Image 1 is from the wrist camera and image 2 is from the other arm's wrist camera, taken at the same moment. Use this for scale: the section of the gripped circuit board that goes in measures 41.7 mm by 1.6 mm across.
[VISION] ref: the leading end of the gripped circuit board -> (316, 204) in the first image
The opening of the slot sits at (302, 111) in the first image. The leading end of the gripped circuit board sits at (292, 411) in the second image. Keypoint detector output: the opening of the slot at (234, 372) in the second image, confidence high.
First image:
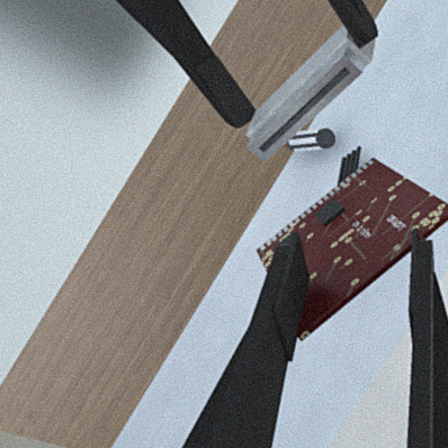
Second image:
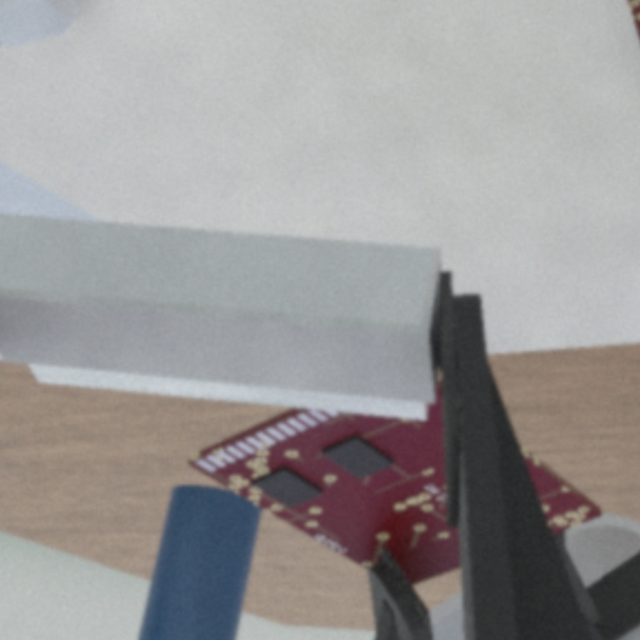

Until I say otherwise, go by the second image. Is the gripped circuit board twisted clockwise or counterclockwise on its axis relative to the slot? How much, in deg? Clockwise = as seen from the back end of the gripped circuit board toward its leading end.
14° clockwise
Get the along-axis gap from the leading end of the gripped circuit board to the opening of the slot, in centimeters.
3.59
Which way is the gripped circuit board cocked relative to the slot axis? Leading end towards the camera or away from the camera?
Away
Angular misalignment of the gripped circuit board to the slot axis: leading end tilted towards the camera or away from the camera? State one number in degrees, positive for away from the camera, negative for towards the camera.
15
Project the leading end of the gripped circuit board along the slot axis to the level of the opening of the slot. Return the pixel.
(255, 286)
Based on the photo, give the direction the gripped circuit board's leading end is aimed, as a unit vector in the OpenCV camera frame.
[-0.59, -0.49, -0.64]
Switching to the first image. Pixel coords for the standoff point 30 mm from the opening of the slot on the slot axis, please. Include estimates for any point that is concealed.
(285, 166)
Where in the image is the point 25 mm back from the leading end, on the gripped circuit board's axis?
(339, 229)
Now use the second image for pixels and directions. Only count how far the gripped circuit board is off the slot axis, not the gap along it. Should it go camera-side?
Yes.
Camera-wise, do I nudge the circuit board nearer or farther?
nearer
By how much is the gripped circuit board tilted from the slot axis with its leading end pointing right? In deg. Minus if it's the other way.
-28
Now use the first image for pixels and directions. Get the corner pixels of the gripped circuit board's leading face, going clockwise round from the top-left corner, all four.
(256, 249), (372, 157), (375, 161), (260, 253)
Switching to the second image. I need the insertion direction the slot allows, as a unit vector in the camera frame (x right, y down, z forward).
[-0.08, -0.53, -0.84]
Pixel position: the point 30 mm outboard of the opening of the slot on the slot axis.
(270, 471)
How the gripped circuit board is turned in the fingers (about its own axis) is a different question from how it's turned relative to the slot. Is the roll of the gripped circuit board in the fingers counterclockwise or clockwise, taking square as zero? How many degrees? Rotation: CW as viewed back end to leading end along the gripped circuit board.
32° counterclockwise
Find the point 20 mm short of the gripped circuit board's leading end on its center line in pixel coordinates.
(371, 465)
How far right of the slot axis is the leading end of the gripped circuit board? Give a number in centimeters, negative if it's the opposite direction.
0.57
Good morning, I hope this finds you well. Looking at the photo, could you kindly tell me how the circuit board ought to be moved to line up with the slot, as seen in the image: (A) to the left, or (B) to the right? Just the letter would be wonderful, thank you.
A
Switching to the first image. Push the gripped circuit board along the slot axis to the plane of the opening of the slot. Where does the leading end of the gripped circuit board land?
(332, 135)
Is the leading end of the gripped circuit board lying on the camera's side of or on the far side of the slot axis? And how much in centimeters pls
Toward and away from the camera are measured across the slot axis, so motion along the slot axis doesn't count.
0.56 cm to the far side
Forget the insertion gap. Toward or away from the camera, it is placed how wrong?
Too far away from the camera
